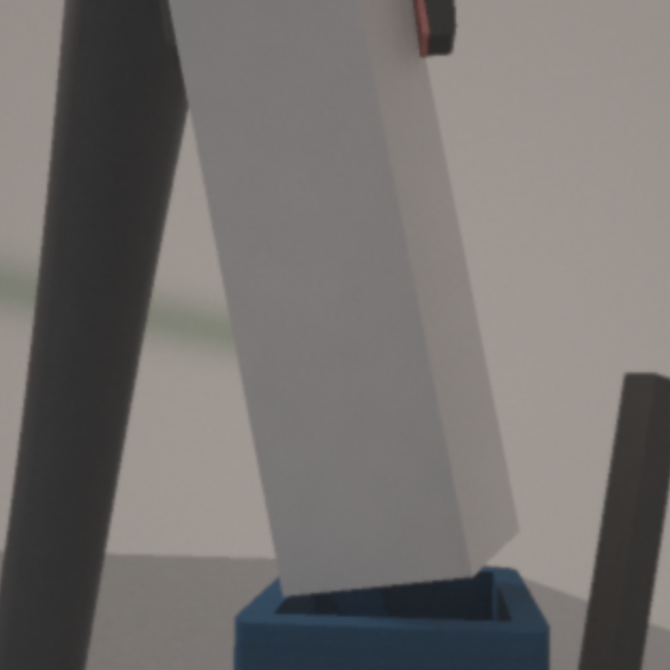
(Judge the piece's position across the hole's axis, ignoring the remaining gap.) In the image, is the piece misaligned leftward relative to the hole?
No
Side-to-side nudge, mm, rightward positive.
-1.9 mm
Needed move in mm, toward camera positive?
-3.1 mm
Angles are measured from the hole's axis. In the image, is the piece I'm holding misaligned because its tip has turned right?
Yes
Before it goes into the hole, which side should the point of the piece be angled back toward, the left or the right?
It should be angled back toward the left.
